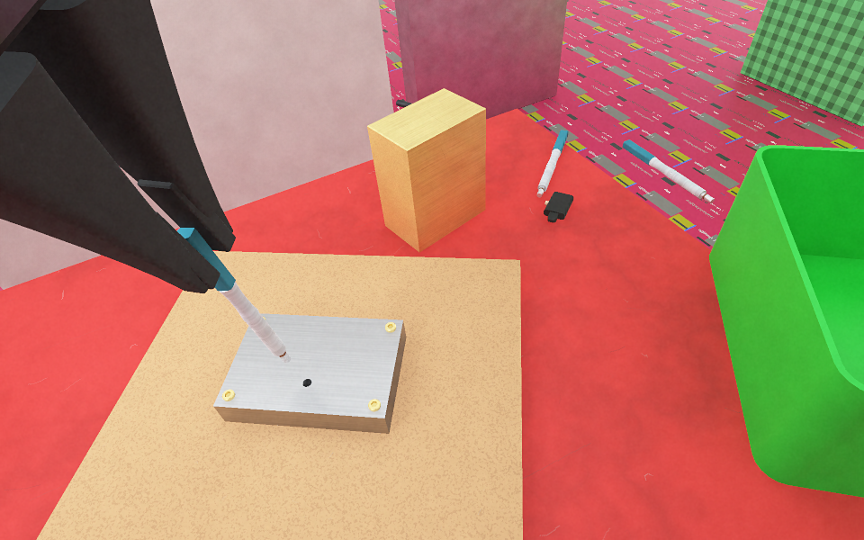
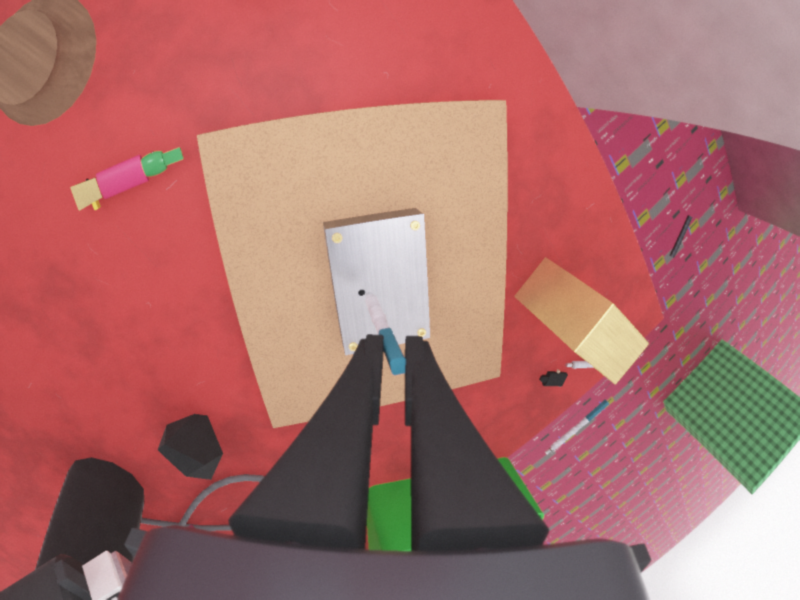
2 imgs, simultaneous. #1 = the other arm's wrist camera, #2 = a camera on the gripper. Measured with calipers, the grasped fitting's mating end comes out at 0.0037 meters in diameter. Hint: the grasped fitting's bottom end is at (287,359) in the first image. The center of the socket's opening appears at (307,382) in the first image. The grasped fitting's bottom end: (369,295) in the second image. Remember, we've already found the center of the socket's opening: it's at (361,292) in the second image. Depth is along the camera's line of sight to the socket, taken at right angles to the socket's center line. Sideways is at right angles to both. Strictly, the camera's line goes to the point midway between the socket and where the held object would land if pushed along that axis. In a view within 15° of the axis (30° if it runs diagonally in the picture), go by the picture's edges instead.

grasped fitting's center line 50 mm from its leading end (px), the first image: (230,290)
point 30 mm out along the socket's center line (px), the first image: (289,345)
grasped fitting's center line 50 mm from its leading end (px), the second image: (384,332)
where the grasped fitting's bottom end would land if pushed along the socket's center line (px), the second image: (363,283)
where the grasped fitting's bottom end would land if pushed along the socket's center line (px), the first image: (296,378)

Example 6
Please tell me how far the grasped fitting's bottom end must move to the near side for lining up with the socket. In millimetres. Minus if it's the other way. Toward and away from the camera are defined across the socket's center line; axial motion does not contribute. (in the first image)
4.9

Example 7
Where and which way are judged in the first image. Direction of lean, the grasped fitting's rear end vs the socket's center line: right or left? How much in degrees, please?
left, 8°

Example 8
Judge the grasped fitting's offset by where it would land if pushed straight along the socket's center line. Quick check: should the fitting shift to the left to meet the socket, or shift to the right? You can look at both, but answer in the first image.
It should shift to the right.
